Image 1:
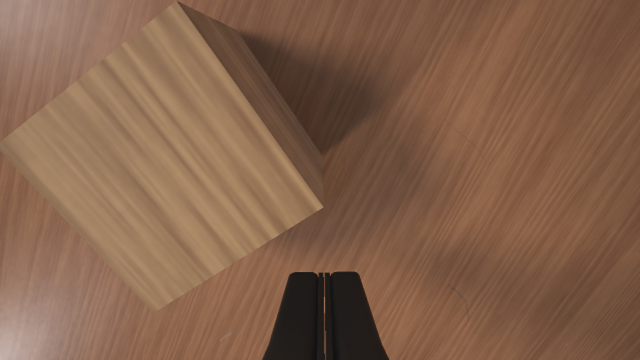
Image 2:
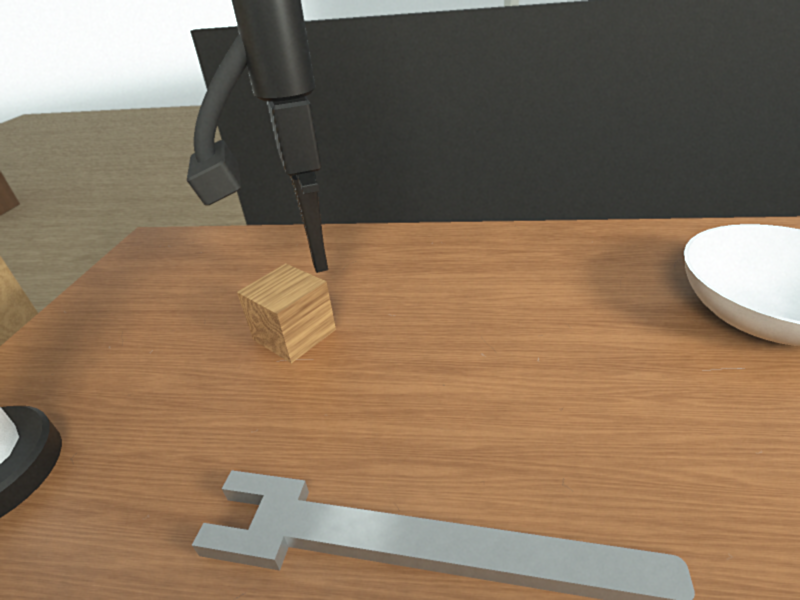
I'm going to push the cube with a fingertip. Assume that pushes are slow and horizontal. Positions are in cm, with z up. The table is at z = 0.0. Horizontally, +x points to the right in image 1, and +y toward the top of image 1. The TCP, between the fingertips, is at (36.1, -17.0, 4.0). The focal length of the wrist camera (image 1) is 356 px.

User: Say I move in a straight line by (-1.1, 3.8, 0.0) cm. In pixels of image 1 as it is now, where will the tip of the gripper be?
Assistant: (280, 157)

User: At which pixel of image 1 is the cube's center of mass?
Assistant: (200, 152)

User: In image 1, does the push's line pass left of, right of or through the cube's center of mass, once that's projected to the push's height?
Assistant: Right of it

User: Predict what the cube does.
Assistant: It slides, and turns counterclockwise by about 30° (seen from above).

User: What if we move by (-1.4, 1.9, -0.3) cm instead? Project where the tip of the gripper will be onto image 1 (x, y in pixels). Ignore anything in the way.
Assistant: (273, 221)
